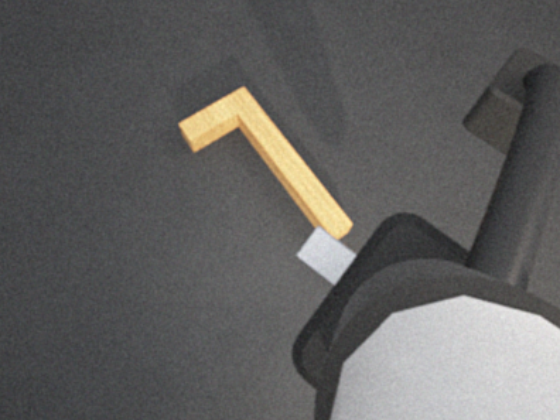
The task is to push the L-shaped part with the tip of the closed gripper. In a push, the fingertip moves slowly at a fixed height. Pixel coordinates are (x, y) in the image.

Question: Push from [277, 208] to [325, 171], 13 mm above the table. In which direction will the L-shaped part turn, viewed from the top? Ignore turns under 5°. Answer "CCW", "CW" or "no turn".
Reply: CCW
